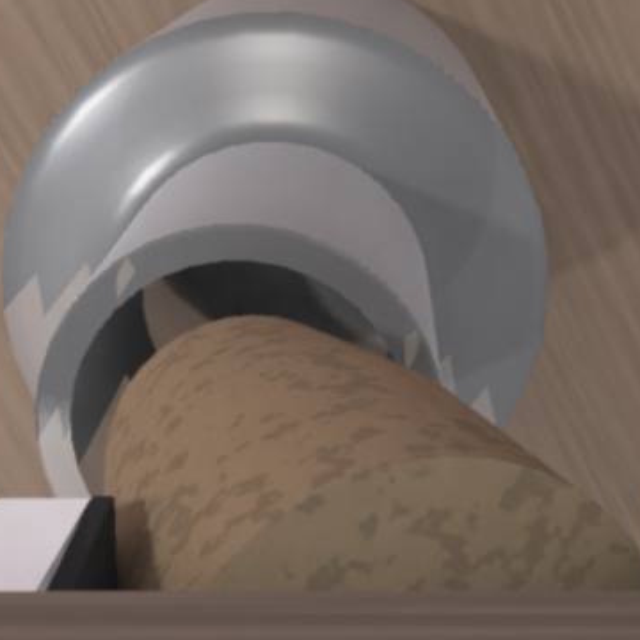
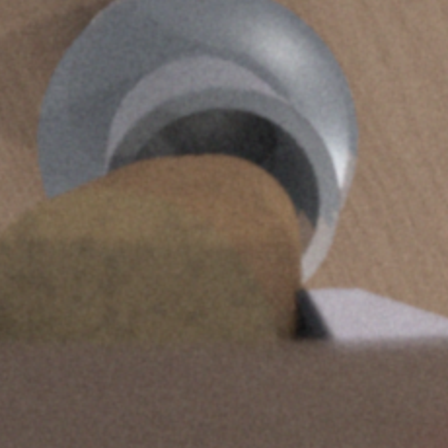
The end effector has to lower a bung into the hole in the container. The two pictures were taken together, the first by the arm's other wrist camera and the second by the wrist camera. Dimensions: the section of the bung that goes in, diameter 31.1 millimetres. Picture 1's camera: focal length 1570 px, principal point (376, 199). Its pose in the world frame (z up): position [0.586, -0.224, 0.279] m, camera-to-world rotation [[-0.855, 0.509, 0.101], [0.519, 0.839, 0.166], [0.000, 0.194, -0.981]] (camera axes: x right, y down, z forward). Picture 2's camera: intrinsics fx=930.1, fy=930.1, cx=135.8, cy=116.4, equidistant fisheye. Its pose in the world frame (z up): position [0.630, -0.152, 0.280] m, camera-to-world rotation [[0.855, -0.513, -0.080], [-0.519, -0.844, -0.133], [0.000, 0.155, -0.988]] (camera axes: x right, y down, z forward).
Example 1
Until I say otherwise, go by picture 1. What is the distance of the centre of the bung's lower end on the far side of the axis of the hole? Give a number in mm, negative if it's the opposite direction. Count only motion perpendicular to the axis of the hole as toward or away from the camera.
-1.8
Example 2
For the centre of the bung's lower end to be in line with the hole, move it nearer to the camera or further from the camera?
Further
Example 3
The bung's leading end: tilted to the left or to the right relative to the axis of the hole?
Left
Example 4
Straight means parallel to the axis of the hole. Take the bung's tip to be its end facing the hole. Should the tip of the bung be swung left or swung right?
It should be swung right.
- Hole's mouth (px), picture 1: (239, 425)
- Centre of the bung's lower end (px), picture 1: (244, 448)
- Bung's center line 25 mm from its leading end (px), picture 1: (324, 572)
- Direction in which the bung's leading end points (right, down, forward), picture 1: [-0.30, -0.20, 0.93]
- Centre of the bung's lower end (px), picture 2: (218, 235)
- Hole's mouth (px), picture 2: (221, 207)
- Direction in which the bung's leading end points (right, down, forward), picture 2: [0.30, -0.13, 0.94]
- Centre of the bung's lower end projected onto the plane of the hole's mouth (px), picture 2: (212, 216)
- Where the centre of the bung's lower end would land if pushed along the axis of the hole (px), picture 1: (253, 409)
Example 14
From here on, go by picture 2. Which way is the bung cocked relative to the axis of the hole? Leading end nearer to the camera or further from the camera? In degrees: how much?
Further, 6.9 deg
